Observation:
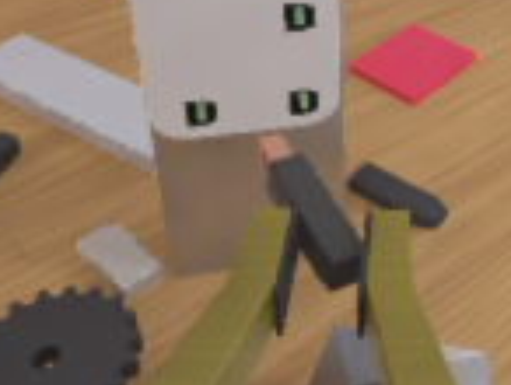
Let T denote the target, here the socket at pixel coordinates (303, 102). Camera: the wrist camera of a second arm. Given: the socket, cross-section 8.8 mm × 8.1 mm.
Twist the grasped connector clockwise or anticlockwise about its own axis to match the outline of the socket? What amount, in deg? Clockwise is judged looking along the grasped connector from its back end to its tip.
Hard to tell from this view: probably between 0° and 40° anticlockwise. A closer look or another angle would help.
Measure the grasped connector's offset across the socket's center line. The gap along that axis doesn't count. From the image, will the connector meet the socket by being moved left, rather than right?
No
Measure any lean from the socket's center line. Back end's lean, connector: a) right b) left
a
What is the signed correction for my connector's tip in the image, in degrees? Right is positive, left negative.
19°
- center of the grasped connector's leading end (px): (269,146)
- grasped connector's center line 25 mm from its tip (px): (303,200)
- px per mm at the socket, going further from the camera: 2.6
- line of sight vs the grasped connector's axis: 43°
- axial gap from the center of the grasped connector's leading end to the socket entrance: 18.1 mm
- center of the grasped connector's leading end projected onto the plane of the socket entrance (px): (266,107)
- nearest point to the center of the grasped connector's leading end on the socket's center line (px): (308,140)
